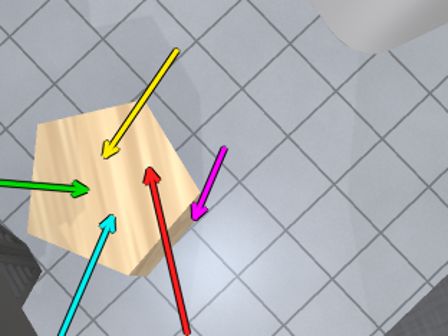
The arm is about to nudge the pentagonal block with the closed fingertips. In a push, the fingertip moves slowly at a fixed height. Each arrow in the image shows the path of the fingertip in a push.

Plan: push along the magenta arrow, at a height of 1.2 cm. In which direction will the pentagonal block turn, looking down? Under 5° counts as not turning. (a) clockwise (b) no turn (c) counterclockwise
a

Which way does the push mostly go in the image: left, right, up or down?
down

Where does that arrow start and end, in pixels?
From [224, 148] to [194, 217]
